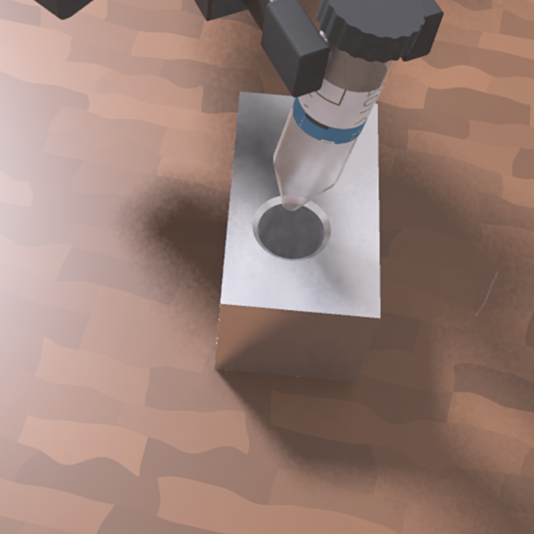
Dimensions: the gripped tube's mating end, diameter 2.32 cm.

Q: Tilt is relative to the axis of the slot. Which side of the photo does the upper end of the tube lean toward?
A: The right.

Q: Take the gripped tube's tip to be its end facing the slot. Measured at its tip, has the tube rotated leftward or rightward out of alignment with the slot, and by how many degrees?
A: Leftward, 8°

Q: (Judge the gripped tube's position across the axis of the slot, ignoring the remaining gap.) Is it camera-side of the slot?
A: No.

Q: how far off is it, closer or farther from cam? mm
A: farther, 2.5 mm

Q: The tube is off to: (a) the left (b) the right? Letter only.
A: a

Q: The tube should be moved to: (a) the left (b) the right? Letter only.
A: b

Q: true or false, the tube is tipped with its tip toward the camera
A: true

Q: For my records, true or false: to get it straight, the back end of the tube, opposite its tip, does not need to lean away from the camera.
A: True
